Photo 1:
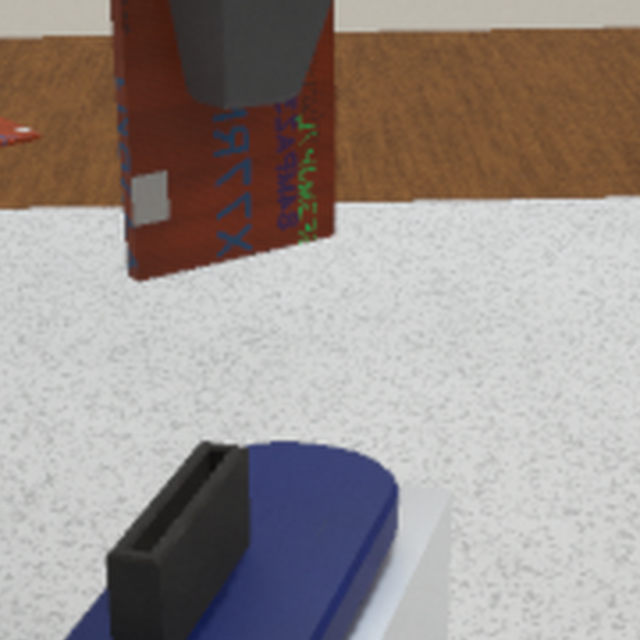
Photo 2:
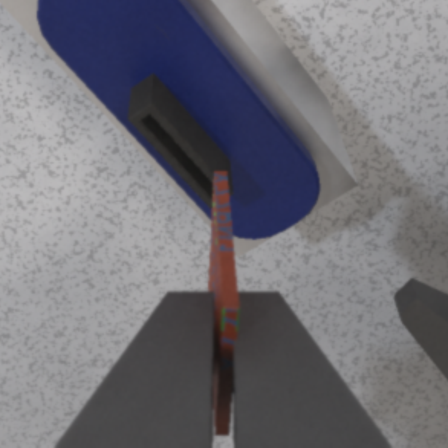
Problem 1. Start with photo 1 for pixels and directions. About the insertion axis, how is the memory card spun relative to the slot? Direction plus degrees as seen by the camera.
CW 39°
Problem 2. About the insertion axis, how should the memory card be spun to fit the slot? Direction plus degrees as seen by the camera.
CCW 39°
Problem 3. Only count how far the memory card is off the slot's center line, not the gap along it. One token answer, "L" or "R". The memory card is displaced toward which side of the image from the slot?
R
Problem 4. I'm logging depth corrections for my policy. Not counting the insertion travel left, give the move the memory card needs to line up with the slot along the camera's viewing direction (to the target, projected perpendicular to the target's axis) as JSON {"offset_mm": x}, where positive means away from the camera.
{"offset_mm": 2.8}
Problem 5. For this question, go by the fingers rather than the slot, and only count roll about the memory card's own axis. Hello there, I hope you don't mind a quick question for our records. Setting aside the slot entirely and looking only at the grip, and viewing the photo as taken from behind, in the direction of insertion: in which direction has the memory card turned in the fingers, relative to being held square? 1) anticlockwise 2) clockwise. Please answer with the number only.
2
